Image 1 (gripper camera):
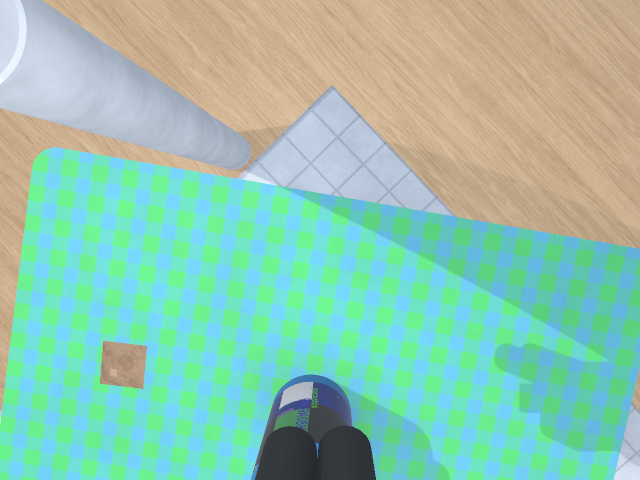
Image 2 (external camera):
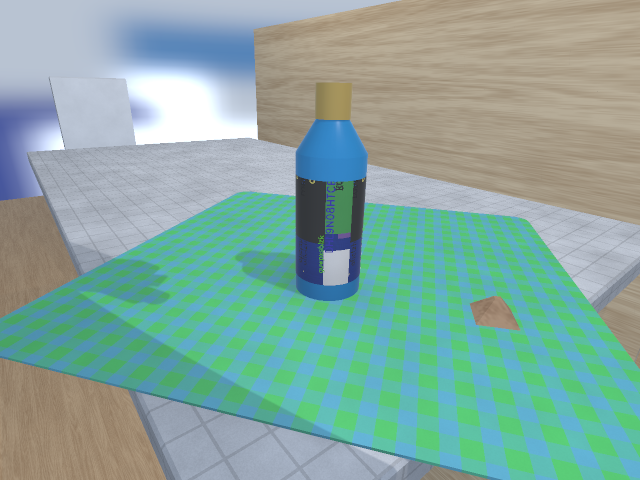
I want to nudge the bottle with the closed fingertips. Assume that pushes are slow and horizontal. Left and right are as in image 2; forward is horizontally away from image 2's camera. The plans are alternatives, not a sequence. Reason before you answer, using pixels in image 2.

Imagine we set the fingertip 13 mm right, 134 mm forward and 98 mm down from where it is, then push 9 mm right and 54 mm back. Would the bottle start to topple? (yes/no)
Center of mass: [329, 210]
Path: [322, 111] to [335, 116]
The push is 148 mm up, and the edge of the base is 29 mm past the center of mass.
Tipping takes table friction over about 0.2, and most tables have more.
Answer: yes

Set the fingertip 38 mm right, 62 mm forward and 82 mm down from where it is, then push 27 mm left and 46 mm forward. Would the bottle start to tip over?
Center of mass: [329, 210]
Path: [361, 93] to [322, 91]
The push is 164 mm up, and the edge of the base is 29 mm past the center of mass.
Tipping takes table friction over about 0.2, and most tables have more.
Answer: Yes
